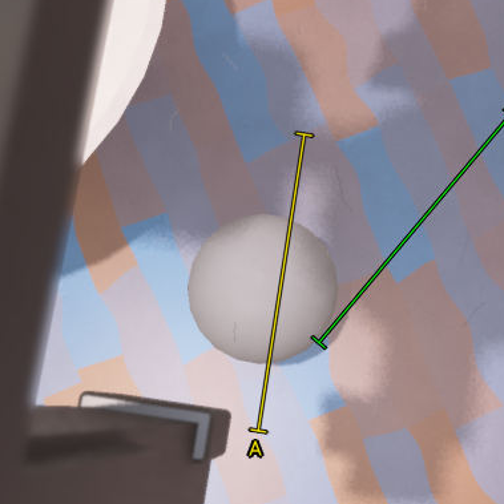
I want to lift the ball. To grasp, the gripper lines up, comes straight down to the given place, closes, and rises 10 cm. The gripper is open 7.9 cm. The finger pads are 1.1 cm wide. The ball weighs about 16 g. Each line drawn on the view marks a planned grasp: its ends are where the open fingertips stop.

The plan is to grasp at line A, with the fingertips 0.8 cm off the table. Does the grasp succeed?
Yes.
